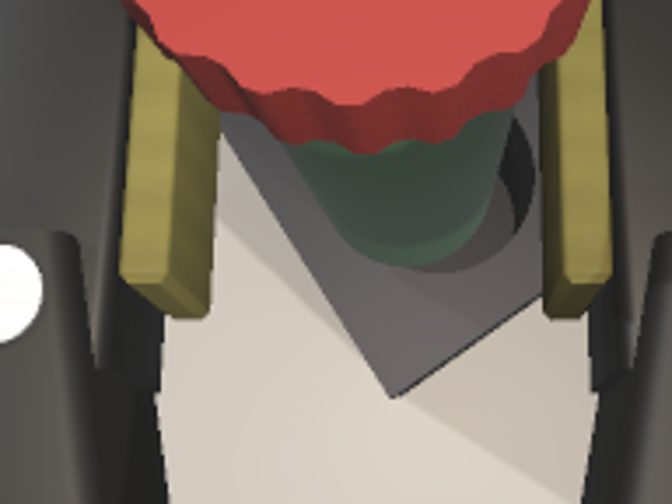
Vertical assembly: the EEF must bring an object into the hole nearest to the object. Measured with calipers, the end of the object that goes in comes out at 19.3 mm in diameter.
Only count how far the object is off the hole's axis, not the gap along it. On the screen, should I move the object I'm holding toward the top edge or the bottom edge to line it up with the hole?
top
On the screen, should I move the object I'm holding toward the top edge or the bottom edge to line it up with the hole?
top
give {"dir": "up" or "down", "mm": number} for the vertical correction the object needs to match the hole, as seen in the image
{"dir": "up", "mm": 1.6}
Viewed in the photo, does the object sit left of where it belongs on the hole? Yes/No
Yes
